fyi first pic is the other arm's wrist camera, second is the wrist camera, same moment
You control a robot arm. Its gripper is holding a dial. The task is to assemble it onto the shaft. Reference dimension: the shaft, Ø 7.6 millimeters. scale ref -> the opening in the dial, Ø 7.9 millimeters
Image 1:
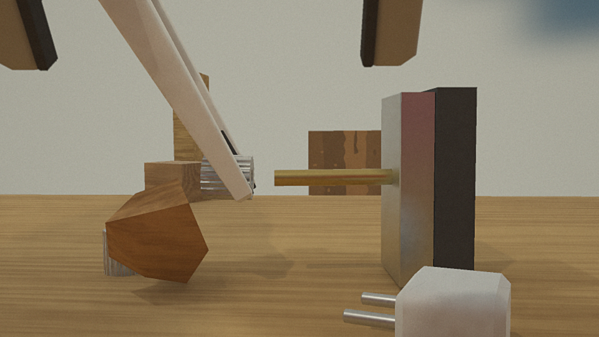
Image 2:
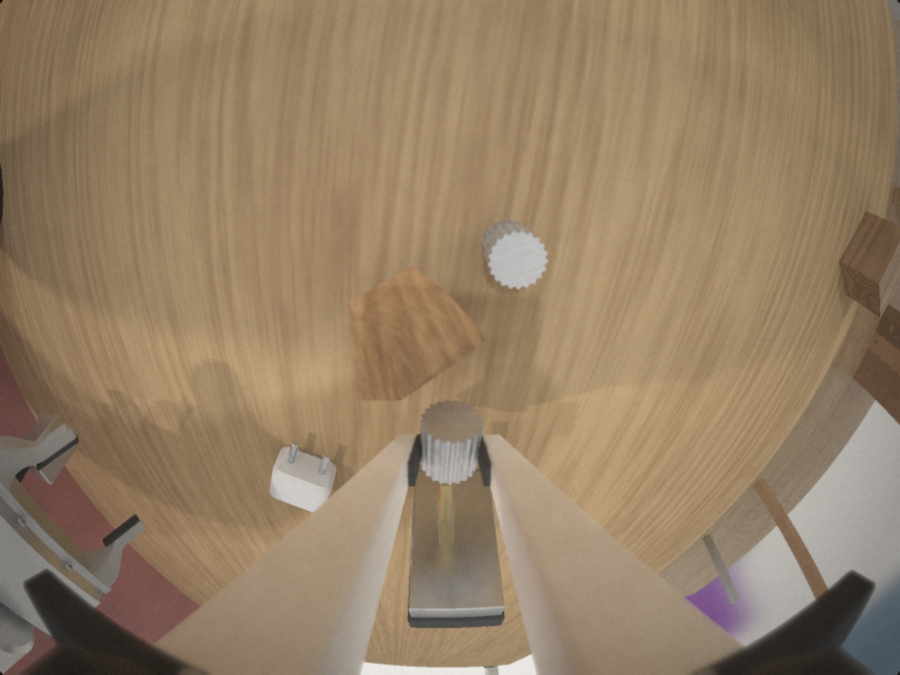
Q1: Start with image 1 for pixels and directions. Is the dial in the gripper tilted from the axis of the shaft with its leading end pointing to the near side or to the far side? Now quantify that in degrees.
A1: Near side, 3°
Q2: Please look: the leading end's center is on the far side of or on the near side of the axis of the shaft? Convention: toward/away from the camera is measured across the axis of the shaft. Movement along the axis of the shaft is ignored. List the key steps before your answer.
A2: Image 1: leading end at (251, 177), shaft at (274, 178)
Image 2: leading end at (448, 462), shaft at (445, 478)
Let g be the gap along the axis, d the offset away from image 1's camera, and s the offset downward in image 1
s ≈ -0.3 mm
In image 1 it looks 10.4 mm out along the axis: 1.0 g - 0.01 d = 10.4
In image 2 it looks 1.3 mm across the axis (right is positive): 1.0 d - 0.08 s = 1.3
Solving: g = 10.4 mm, d = 1.3 mm
So: Far side
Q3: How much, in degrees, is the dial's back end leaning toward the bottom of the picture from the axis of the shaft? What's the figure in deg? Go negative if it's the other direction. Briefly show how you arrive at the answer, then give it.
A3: Leading end at (251, 177)
20 mm back along its center line: (209, 177)
If it were straight, that would be at (208, 178)
The difference has a component of 1.2 px toward the top of the picture
At about 2.15 px/mm, that's 1.2 / 2.15 = 0.6 mm
Its back end leans asin(0.6 / 20) = 2° that way, so its leading end points toward the bottom of the picture
So: -2
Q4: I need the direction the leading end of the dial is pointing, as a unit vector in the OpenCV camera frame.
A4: [1.00, 0.02, -0.01]
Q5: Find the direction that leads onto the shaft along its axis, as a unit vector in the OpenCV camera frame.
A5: [1.00, -0.01, 0.04]
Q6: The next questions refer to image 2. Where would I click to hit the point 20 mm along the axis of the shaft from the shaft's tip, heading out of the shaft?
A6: (444, 444)
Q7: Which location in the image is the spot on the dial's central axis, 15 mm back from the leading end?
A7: (450, 434)
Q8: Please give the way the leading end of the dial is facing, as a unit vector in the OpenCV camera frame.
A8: [-0.05, 0.86, 0.51]
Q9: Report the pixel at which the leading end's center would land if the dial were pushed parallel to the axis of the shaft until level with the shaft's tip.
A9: (448, 478)
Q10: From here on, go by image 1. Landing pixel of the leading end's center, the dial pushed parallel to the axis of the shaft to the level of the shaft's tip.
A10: (274, 177)
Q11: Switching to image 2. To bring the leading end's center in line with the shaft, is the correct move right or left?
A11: Left
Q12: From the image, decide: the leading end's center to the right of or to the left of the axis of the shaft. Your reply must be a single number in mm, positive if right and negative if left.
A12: 1.3
